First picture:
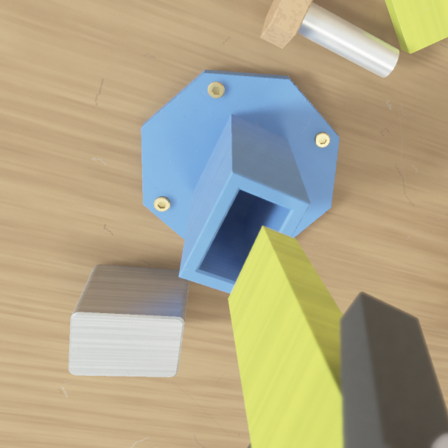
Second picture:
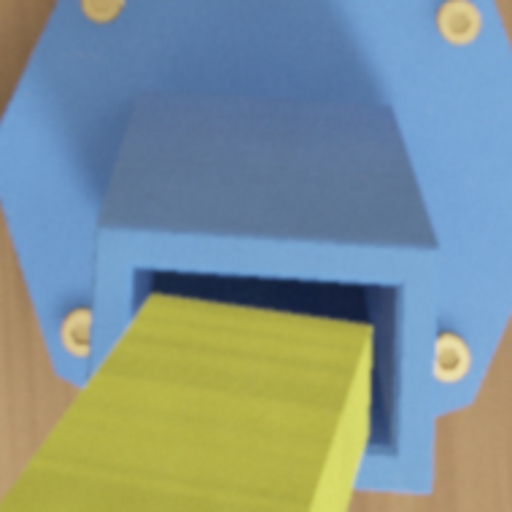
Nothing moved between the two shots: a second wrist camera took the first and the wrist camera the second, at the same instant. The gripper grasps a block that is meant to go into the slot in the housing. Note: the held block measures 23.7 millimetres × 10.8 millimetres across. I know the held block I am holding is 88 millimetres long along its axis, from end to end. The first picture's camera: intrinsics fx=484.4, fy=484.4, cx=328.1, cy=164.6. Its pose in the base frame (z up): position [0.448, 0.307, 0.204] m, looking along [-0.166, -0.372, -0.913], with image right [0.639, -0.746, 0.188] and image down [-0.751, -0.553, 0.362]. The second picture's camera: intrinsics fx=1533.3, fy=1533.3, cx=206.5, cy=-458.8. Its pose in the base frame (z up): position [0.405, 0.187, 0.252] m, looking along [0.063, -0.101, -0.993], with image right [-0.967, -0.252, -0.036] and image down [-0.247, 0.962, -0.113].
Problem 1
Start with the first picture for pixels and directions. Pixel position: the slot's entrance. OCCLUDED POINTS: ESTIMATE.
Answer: [244, 240]

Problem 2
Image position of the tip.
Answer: [262, 267]

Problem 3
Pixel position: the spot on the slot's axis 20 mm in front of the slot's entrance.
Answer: [246, 277]

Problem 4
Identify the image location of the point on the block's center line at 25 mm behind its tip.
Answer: [276, 307]

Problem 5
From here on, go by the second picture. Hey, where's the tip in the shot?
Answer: [257, 361]

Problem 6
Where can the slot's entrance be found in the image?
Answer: [261, 358]

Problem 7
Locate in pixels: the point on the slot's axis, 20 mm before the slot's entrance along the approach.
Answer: [260, 441]

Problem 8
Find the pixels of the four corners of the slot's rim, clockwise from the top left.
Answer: [132, 269], [397, 287], [392, 449], [123, 430]

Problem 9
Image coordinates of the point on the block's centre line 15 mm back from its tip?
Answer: [226, 425]

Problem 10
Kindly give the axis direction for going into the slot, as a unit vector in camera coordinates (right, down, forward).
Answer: [0.04, 0.11, 0.99]

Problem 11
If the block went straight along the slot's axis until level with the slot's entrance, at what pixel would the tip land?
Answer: [258, 313]

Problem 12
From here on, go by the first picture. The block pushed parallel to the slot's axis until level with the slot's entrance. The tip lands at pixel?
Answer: [259, 244]

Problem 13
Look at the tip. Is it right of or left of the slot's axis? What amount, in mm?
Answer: Right, 4.5 mm

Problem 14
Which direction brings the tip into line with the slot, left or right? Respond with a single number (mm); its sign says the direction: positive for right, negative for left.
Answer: -4.5

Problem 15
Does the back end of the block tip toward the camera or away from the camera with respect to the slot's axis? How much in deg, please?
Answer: Toward, 10.1 deg

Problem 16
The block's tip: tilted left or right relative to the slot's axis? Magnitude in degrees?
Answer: Left, 5.0 deg

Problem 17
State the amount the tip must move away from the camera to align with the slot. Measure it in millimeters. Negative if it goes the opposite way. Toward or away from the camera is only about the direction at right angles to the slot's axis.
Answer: -1.9

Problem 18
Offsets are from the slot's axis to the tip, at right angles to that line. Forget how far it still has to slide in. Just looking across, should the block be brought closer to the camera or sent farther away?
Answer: closer
